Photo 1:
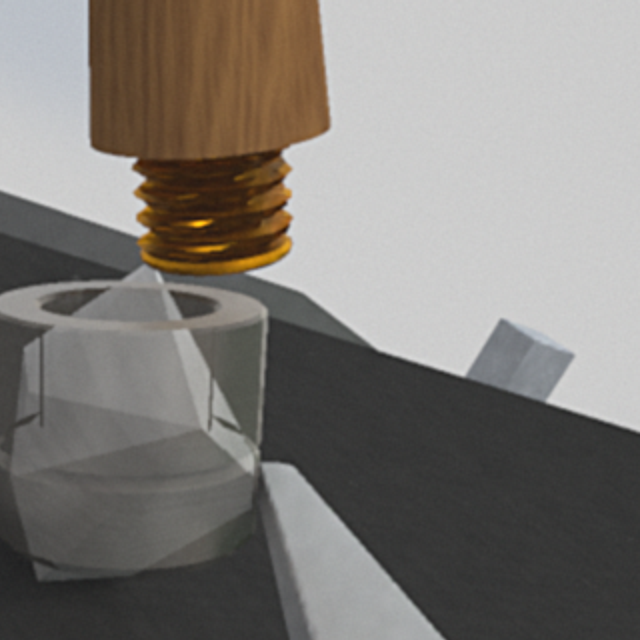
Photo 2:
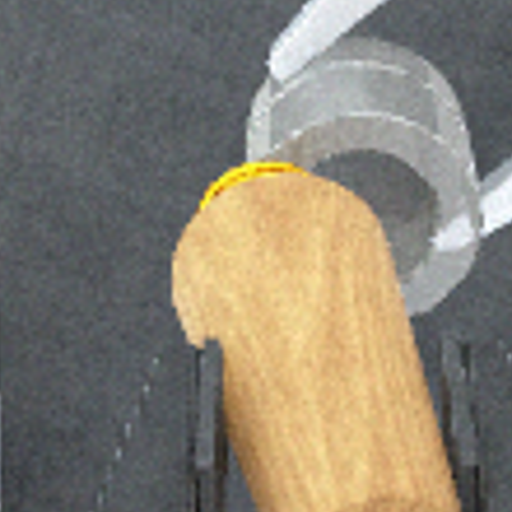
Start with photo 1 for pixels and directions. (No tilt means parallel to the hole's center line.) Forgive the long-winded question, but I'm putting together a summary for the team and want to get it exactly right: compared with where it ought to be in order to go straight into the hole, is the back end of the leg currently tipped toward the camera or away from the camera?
Toward

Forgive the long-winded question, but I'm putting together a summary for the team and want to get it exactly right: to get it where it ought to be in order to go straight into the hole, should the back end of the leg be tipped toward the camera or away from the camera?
Away

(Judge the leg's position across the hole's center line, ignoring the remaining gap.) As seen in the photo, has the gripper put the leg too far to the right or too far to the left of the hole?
It has put it too far to the right.

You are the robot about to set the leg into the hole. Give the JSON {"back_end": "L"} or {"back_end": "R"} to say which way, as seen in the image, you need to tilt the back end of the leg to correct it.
{"back_end": "R"}

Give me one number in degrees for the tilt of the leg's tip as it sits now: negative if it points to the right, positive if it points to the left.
-6°

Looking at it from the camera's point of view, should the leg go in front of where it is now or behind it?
front
